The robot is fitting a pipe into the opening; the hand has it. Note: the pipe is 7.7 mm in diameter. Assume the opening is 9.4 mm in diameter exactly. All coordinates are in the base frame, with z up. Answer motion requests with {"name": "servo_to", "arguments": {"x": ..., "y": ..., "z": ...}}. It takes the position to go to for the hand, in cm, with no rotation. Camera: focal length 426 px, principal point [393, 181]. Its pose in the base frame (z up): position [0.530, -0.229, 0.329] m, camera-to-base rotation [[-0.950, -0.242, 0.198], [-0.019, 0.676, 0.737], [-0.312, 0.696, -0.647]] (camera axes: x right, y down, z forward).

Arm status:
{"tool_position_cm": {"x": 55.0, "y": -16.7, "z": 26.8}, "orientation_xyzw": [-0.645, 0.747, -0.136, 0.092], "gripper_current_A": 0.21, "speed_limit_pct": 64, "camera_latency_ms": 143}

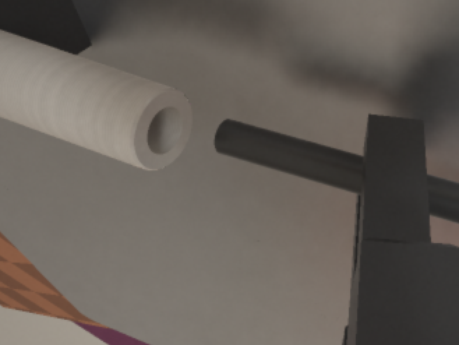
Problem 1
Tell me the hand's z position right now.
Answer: 26.8
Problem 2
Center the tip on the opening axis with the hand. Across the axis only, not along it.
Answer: {"name": "servo_to", "arguments": {"x": 54.9, "y": -17.3, "z": 27.7}}
